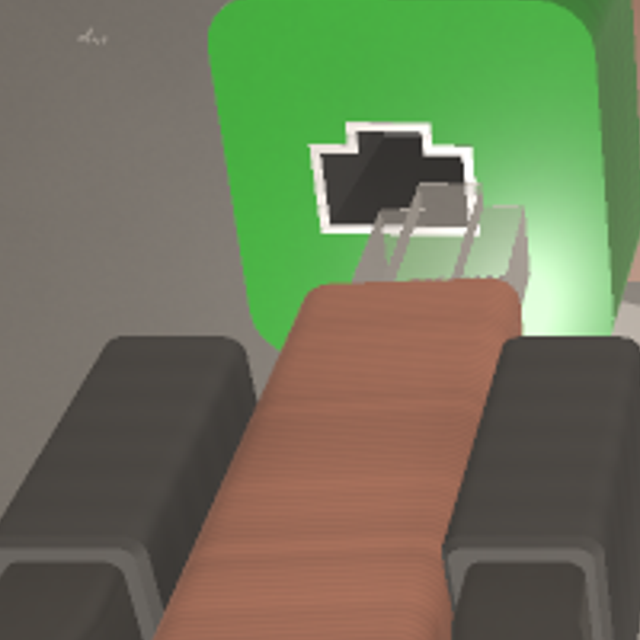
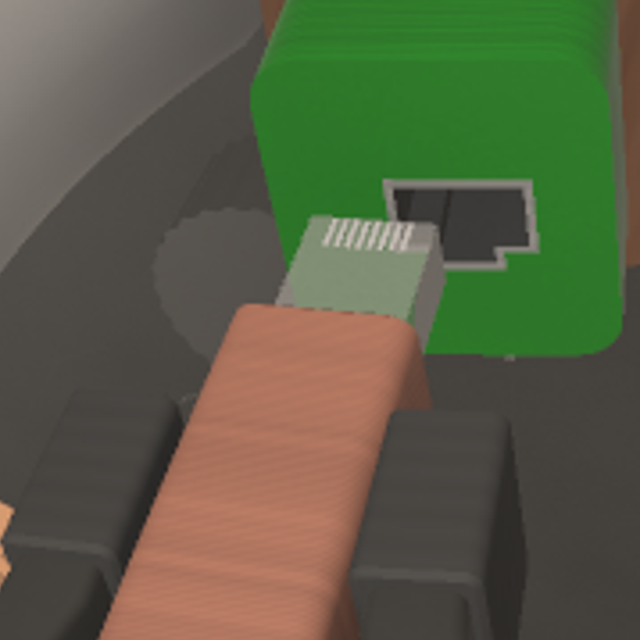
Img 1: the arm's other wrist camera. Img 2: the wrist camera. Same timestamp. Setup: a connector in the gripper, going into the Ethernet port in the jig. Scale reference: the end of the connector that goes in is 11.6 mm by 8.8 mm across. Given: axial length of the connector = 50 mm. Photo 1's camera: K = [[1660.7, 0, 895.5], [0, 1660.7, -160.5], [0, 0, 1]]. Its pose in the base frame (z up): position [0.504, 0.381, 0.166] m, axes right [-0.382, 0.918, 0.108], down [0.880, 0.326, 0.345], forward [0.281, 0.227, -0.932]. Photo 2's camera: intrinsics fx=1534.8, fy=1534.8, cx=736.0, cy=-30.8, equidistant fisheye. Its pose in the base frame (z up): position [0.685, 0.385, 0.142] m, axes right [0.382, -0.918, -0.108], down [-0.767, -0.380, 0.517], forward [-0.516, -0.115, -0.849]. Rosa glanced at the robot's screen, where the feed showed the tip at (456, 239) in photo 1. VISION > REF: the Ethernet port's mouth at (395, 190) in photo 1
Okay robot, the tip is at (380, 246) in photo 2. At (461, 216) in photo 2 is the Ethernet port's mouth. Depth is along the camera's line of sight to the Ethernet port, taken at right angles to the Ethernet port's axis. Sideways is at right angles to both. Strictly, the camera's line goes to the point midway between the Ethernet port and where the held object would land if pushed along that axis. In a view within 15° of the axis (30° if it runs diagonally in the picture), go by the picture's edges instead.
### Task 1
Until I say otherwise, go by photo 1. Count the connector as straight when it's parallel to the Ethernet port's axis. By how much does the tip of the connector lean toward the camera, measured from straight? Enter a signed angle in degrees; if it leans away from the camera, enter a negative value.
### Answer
-2°
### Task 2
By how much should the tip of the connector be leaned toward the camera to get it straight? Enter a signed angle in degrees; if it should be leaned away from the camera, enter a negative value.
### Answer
2°
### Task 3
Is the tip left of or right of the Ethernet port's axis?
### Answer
right
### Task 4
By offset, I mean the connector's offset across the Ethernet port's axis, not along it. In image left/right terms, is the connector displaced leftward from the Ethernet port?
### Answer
No
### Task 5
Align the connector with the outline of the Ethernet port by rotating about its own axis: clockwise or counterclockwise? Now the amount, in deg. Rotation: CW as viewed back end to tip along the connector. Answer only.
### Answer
0 deg
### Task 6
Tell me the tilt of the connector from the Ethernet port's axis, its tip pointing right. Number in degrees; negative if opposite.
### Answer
-4
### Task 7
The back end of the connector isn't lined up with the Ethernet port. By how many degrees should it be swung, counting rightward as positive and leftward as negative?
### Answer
-4°
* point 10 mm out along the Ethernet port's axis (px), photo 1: (357, 258)
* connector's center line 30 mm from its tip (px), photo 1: (373, 500)
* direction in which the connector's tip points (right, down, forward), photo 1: [-0.06, -0.35, 0.94]
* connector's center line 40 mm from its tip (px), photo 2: (252, 609)
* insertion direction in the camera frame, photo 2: [-0.03, -0.52, 0.85]
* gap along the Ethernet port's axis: 5.5 mm
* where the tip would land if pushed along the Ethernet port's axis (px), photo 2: (389, 206)
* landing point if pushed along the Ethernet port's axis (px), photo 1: (474, 202)
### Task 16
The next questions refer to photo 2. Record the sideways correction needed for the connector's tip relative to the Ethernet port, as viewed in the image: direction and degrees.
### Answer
Left, 5°
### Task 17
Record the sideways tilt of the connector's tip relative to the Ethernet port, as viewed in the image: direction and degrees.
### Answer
Right, 5°
